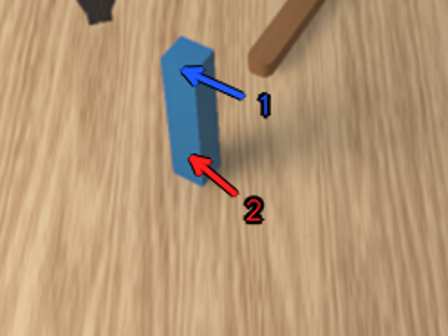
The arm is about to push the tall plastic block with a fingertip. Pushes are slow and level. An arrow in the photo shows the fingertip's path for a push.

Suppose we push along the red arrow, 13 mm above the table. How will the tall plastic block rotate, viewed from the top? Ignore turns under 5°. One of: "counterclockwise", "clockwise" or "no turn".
clockwise
